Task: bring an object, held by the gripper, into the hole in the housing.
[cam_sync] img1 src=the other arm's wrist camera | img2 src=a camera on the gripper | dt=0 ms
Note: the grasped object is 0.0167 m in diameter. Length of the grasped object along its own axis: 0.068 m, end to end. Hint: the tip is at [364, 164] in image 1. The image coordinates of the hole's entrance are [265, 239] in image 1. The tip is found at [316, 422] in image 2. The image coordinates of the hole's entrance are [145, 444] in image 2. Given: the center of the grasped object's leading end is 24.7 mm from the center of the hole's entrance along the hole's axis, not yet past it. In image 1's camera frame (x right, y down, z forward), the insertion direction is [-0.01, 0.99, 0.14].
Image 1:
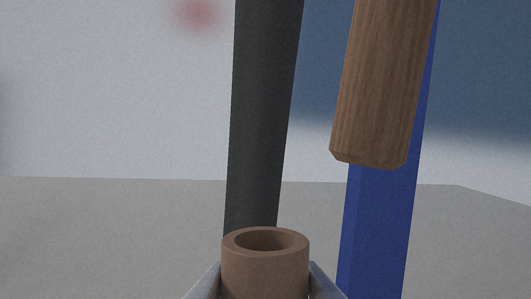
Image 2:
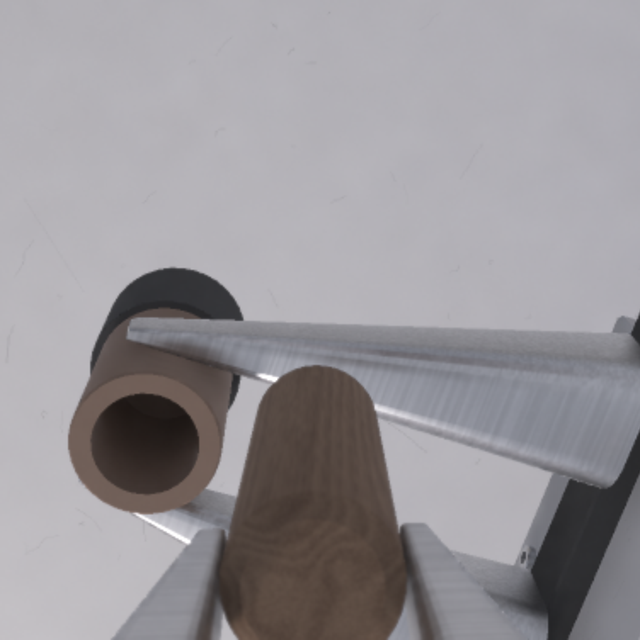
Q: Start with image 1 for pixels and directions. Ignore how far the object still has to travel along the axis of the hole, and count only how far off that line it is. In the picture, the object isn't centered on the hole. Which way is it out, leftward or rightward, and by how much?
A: Rightward, 23.6 mm
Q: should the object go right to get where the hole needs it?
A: no
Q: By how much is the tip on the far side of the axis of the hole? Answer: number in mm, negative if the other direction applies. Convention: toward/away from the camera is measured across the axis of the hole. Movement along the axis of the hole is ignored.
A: -18.2
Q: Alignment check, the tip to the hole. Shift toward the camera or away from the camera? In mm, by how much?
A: Away, 18.2 mm
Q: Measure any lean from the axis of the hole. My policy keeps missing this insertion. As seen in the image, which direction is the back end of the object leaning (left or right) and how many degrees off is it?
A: Right, 9 degrees
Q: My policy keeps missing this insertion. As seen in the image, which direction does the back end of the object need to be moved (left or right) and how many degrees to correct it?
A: Left, 9 degrees
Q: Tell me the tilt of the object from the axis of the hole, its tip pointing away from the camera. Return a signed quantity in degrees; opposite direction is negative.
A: -5
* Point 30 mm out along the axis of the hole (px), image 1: [266, 130]
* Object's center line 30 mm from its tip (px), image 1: [390, 27]
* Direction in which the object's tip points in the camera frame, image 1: [-0.17, 0.98, 0.07]
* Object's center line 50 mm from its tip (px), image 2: [314, 529]
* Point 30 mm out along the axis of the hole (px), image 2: [120, 533]
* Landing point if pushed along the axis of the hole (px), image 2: [314, 361]
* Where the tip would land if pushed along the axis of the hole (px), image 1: [360, 271]
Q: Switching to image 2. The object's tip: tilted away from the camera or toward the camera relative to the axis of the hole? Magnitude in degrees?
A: Away, 10°
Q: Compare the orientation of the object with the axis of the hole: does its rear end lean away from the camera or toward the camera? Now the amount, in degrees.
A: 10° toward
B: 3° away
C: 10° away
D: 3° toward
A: A
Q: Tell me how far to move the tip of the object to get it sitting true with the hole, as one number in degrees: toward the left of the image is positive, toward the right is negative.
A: 2°
